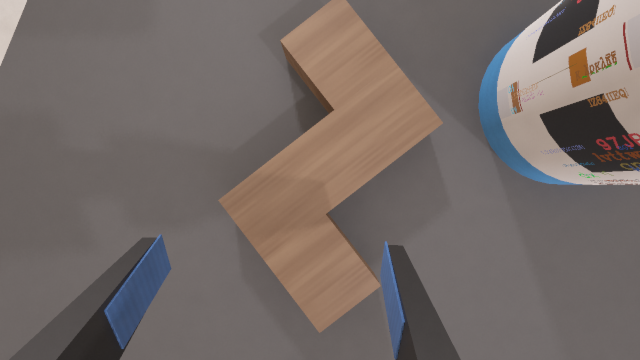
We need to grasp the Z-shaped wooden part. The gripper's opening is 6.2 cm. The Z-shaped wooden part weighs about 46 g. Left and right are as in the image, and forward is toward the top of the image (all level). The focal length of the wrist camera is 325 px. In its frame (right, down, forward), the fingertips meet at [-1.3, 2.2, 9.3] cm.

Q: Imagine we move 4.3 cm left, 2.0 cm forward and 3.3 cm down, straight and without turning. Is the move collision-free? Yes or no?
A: No

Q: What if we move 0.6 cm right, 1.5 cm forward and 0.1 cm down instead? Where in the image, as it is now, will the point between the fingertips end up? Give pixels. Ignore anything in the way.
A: [296, 203]

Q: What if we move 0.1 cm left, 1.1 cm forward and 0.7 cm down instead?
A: [273, 215]

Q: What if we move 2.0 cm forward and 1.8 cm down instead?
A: [282, 186]

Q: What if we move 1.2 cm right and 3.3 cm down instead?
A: [318, 237]
